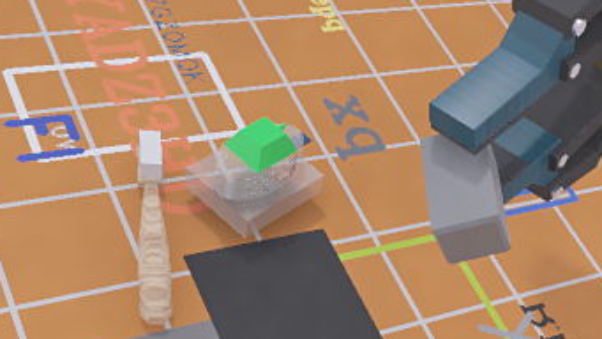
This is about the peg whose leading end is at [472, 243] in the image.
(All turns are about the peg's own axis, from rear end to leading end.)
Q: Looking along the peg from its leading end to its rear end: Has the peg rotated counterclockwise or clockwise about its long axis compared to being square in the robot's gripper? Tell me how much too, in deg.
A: 15° counterclockwise
